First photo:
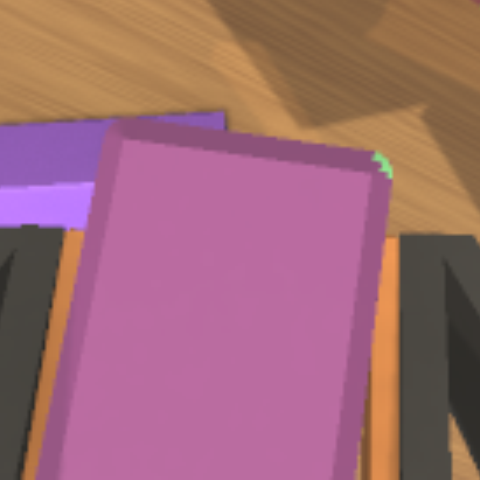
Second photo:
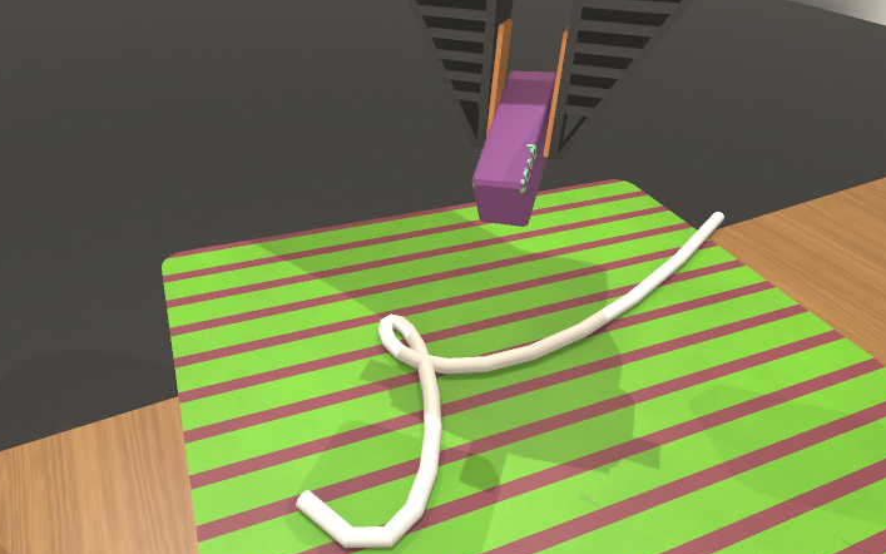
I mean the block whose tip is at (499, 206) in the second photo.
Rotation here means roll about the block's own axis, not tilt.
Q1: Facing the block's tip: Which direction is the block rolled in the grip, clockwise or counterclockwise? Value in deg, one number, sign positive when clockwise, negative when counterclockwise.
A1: -6
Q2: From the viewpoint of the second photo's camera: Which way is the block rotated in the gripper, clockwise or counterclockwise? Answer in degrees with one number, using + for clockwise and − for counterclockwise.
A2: -6
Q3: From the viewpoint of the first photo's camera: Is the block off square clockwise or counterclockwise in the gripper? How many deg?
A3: 6° clockwise
